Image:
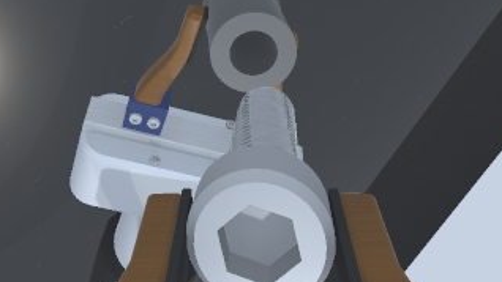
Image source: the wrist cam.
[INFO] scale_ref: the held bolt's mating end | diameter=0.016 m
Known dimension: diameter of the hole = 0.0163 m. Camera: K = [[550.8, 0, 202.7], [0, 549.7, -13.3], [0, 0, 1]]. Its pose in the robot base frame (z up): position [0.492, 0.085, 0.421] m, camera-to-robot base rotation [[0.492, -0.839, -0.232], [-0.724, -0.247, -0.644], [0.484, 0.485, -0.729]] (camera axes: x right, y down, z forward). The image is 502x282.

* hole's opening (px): [253, 53]
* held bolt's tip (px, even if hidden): [266, 112]
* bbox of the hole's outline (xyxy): [229, 30, 277, 75]
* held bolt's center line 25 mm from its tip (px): [264, 146]
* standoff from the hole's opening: 32 mm
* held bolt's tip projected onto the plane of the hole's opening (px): [252, 65]
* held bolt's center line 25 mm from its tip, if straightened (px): [280, 164]
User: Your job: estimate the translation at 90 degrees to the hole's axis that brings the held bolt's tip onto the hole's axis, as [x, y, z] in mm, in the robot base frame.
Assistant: [4.0, 1.8, -1.1]
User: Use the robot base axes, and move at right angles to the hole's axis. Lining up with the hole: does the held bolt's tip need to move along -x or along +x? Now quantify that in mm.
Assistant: 4 mm +x
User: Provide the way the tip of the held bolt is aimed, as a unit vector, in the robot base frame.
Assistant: [-0.08, -0.70, -0.70]
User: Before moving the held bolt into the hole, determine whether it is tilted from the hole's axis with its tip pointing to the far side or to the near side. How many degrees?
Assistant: 13° to the far side
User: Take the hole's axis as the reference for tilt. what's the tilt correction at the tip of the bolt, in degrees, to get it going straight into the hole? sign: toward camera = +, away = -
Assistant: +13°
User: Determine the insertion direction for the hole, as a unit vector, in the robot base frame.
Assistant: [0.00, -0.53, -0.85]
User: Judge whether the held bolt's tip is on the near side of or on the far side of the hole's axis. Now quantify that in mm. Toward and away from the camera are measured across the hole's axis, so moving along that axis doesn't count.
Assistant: 4 mm to the far side
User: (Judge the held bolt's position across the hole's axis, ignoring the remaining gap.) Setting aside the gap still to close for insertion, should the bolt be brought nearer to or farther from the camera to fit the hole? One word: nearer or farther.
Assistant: nearer
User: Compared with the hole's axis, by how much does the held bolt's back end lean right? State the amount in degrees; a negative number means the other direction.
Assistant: -6
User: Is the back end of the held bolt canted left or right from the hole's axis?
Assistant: left
